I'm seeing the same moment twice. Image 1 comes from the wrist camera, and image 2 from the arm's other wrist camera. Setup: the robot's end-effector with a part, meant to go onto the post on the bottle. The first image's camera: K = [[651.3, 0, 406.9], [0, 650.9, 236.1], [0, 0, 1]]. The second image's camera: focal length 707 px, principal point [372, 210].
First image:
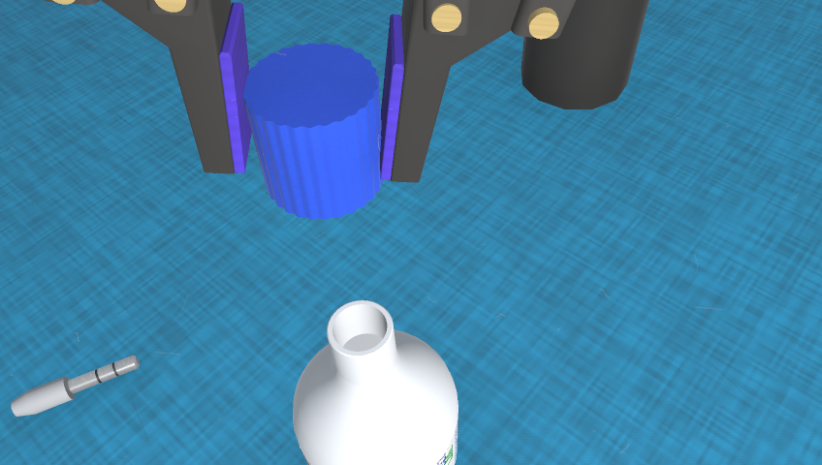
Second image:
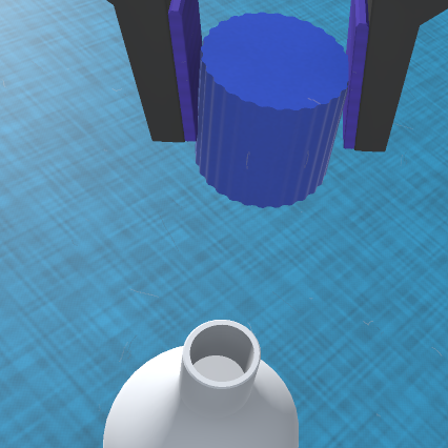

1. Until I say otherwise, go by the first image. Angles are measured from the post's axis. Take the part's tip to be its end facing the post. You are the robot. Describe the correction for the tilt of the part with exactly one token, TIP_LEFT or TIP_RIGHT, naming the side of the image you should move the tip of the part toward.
TIP_RIGHT
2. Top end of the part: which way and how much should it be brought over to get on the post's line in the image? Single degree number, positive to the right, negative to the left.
-2°
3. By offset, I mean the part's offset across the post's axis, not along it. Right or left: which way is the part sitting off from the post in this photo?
left
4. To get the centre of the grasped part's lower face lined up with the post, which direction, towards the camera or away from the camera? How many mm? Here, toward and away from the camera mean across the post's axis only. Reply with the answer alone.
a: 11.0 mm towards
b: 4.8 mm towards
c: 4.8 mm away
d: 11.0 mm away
c
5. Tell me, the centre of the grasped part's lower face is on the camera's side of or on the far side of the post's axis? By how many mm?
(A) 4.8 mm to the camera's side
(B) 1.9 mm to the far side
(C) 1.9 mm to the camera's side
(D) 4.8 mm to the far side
A
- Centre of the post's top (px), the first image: [359, 327]
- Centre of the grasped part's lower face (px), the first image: [325, 175]
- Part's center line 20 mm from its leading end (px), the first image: [313, 101]
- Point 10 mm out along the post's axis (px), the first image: [356, 309]
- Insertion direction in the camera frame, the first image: [0.05, 0.63, 0.77]
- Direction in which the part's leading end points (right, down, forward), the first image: [0.01, 0.63, 0.77]
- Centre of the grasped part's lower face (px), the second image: [262, 157]
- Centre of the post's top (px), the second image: [222, 352]
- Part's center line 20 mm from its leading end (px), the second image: [274, 78]
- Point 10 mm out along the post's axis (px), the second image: [226, 333]
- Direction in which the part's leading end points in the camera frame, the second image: [-0.23, 0.63, 0.74]
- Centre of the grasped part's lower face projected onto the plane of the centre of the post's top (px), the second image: [224, 336]
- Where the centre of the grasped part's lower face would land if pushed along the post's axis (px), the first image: [359, 341]
